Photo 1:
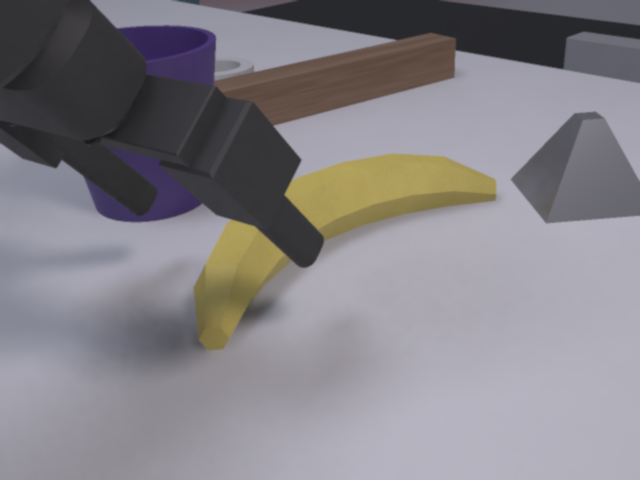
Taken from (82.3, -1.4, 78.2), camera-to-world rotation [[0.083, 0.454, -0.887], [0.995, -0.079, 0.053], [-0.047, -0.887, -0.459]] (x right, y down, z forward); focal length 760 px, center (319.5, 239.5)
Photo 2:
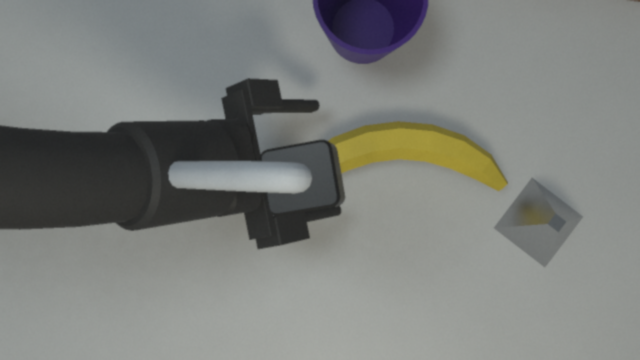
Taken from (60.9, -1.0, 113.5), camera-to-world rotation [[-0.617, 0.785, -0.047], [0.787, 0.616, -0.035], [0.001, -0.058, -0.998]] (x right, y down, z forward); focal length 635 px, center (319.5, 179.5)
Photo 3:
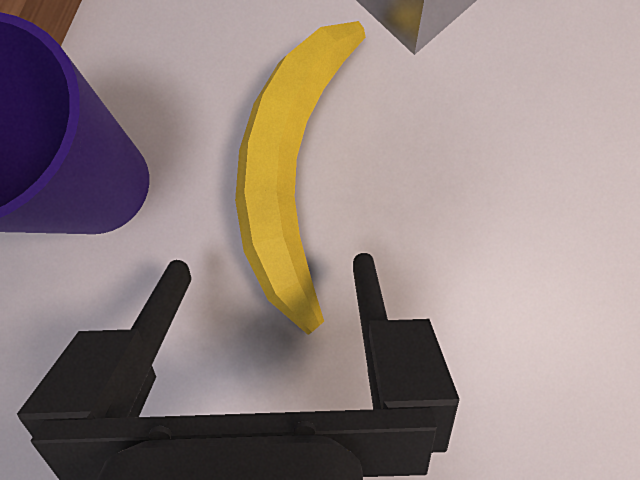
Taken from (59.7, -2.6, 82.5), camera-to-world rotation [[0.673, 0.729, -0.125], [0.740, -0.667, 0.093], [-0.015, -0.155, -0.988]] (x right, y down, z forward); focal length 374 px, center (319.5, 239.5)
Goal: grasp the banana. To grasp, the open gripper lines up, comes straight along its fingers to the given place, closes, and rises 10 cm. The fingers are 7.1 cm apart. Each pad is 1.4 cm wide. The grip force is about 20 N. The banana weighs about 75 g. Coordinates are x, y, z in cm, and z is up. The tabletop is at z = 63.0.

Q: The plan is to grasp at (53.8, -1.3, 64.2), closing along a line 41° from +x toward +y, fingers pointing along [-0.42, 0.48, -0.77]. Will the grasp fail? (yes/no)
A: no
